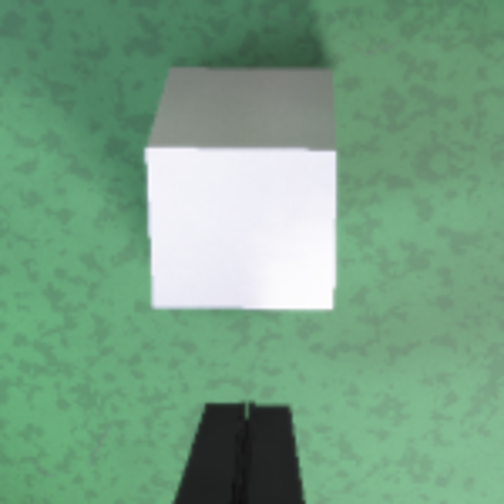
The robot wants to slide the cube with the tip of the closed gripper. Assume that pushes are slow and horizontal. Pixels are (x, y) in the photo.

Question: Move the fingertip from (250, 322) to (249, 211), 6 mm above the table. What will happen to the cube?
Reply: It slides along with almost no turn.

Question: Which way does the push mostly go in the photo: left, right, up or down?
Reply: up
